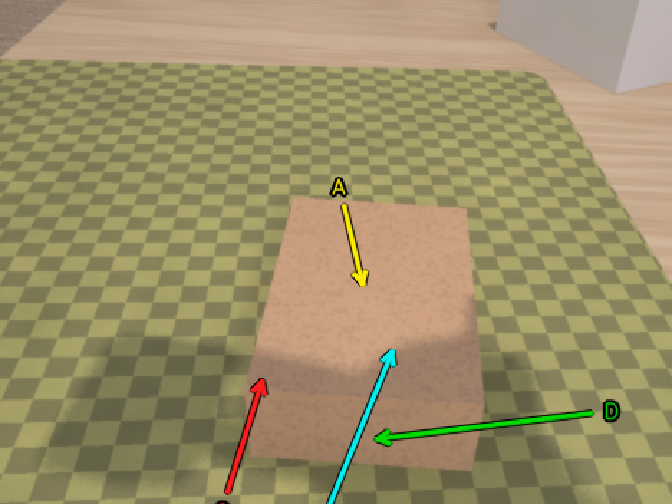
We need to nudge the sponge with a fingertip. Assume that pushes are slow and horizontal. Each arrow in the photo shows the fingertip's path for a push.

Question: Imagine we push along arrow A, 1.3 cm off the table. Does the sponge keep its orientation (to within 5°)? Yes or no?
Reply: Yes
